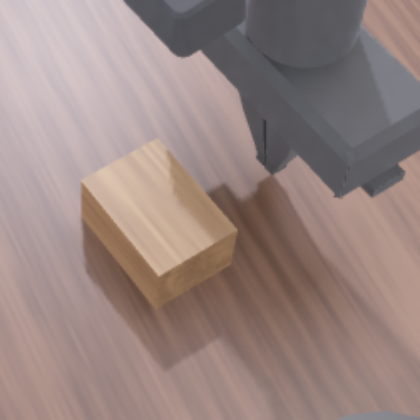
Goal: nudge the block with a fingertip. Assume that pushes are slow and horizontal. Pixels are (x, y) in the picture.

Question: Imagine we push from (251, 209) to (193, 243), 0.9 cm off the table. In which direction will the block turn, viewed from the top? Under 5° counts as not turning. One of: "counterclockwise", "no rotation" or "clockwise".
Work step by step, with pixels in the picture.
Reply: In the picture, it goes mostly left.
The center of mass is at (156, 222). Projected to the push's height, it's at (156, 229).
The push's line passes below the center of mass.
Pushing left, below the center of mass, turns it clockwise.
Answer: clockwise
